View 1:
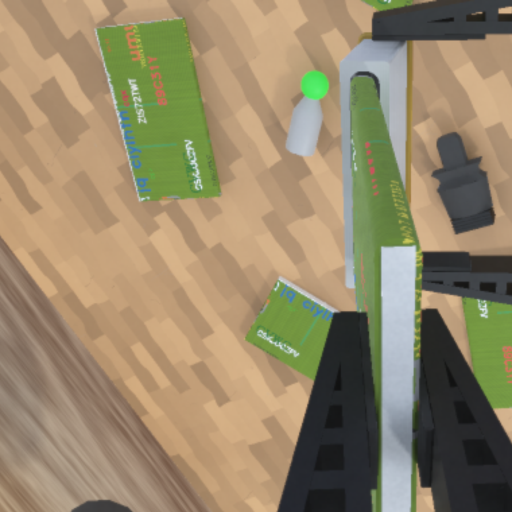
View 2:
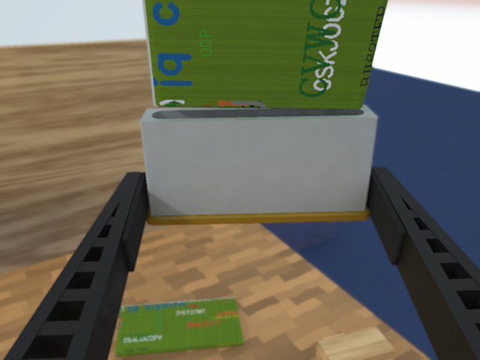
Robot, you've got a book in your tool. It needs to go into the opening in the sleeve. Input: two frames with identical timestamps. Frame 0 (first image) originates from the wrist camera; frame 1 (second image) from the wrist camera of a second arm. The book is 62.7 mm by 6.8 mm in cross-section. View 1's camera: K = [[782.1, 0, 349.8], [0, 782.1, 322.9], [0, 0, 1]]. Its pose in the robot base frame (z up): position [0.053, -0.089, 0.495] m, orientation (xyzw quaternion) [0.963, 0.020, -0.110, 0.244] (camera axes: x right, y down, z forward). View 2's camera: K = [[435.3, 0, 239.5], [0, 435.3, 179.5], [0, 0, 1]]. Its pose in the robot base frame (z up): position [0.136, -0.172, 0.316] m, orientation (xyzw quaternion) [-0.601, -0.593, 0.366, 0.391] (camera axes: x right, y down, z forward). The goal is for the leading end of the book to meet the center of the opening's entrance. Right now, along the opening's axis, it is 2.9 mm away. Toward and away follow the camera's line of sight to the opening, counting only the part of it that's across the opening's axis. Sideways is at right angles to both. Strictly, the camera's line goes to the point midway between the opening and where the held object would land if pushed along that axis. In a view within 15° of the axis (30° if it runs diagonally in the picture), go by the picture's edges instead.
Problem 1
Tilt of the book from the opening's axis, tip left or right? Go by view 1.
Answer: Left

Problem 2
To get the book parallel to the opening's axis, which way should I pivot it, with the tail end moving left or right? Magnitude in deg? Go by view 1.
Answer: 11 degrees left

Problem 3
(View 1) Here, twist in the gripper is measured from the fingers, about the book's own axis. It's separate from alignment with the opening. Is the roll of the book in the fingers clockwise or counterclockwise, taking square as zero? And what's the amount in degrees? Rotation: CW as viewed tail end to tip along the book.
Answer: 0 degrees

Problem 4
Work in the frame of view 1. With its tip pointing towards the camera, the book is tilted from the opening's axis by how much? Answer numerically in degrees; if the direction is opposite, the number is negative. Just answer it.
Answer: -9

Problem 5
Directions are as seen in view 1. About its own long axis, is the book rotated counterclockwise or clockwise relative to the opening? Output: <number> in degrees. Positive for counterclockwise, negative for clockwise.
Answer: 0

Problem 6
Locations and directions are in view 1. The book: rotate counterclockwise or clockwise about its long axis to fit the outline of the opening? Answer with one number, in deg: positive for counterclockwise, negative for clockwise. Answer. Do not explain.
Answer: 0
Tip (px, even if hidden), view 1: (363, 186)
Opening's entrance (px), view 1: (365, 184)
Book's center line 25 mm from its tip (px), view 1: (368, 217)
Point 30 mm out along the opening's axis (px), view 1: (343, 223)
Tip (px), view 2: (259, 103)
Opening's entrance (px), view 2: (258, 112)
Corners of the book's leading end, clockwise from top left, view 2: (158, 97), (357, 100), (361, 109), (155, 106)
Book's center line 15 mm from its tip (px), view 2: (262, 56)
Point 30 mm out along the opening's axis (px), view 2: (259, 7)
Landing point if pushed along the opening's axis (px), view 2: (259, 112)
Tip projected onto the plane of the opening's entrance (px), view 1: (365, 183)

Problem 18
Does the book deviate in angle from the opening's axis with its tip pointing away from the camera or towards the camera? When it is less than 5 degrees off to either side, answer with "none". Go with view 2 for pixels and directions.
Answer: Away
